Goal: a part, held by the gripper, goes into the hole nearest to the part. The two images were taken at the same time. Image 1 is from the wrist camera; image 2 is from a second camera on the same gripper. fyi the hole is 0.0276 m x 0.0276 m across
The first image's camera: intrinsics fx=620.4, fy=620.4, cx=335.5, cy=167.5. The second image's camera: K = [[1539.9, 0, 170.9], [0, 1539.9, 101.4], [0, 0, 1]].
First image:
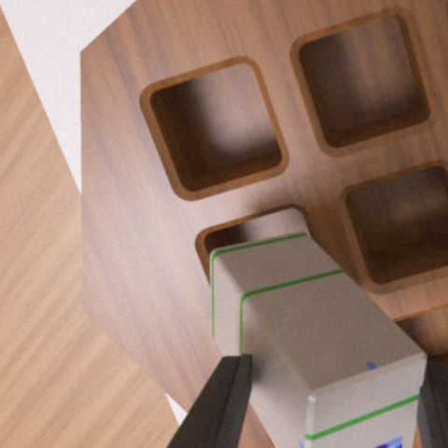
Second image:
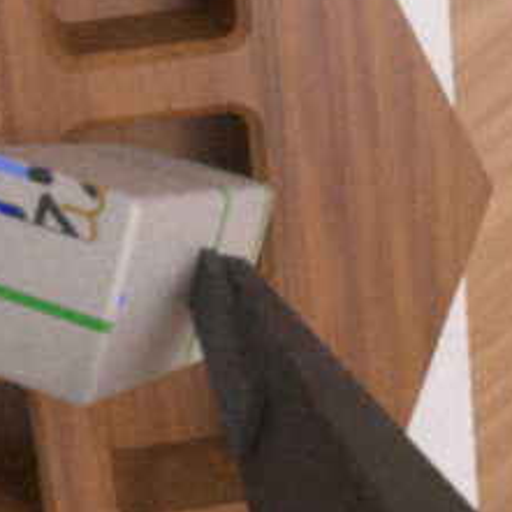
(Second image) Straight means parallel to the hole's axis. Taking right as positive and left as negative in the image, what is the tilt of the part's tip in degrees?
21°
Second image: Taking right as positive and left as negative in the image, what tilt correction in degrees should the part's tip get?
-21°
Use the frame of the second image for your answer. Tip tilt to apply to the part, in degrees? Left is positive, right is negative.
+21°
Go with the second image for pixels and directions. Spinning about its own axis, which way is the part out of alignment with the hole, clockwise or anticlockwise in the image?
It's out clockwise.
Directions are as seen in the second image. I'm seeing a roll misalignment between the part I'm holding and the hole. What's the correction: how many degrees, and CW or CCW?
19° CCW
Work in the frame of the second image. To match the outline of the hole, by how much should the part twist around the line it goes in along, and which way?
Anticlockwise, 19°.
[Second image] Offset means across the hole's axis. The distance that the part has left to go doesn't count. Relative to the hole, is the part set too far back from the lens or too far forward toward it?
Too far back from the lens, 2 mm.
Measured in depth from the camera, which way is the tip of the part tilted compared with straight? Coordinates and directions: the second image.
Away from the camera
